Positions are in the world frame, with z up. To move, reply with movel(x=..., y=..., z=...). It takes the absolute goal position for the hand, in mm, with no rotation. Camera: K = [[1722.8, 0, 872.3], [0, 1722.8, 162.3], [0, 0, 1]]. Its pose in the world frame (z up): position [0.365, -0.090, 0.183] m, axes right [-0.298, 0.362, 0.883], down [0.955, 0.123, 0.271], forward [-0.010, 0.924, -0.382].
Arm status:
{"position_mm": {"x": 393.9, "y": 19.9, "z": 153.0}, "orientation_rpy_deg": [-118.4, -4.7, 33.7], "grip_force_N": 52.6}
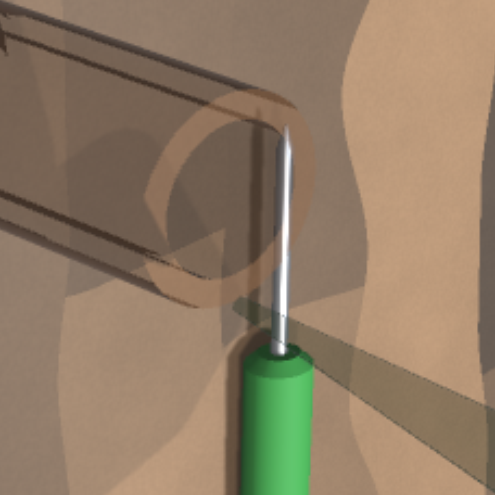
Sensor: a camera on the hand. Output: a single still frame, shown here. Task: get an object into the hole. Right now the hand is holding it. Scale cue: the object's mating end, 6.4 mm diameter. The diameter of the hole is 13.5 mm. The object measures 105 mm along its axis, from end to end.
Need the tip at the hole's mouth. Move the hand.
movel(x=387.0, y=23.1, z=146.5)
